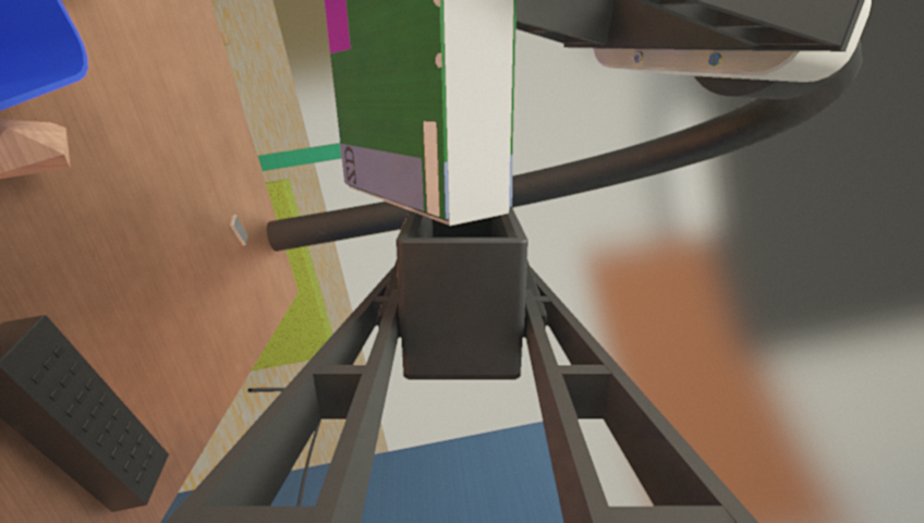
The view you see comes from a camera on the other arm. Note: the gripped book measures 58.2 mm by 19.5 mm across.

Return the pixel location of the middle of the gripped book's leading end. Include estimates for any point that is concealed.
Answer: (416, 198)
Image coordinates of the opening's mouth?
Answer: (462, 206)
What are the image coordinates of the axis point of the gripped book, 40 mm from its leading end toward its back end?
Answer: (408, 41)
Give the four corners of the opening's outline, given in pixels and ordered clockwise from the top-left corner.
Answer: (431, 187), (492, 187), (510, 236), (413, 236)
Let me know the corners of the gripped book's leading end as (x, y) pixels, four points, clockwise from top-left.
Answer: (348, 187), (396, 181), (507, 212), (448, 224)
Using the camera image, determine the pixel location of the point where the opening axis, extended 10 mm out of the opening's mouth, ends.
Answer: (462, 170)
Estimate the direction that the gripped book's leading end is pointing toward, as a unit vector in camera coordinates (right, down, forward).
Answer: [0.02, 0.94, 0.35]
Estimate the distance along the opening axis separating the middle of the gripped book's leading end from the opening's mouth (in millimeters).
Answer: 2.4 mm
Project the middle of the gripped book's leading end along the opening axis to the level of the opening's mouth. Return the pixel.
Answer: (417, 206)
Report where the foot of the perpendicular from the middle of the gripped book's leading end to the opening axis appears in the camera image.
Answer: (462, 197)
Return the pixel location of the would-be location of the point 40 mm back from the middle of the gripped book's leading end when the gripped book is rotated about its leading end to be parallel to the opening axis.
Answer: (411, 42)
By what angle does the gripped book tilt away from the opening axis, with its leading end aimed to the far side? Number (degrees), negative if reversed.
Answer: 0
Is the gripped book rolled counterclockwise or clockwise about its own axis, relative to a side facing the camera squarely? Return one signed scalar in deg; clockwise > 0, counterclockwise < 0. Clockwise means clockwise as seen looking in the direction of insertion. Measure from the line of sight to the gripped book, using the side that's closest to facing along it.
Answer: -30
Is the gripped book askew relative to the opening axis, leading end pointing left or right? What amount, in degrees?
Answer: Right, 1°
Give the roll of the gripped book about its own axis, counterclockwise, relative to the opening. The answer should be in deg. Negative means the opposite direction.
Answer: 36
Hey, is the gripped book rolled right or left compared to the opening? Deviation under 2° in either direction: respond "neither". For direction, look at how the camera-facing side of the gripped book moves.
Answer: Right
